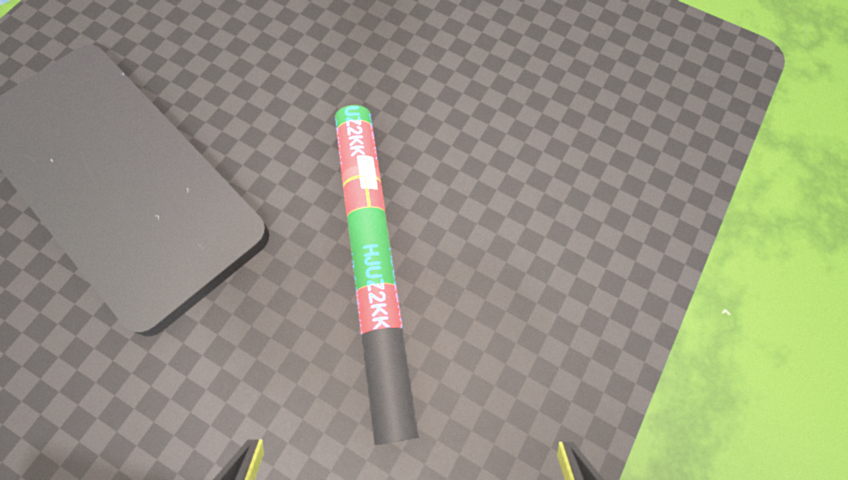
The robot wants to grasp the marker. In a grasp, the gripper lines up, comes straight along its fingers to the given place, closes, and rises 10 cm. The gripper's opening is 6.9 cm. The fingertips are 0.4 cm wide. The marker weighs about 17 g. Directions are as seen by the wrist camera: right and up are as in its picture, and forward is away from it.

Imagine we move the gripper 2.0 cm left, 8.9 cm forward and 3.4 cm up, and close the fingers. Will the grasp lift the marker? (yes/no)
yes

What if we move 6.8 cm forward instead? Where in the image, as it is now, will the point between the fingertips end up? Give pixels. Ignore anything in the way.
[415, 374]
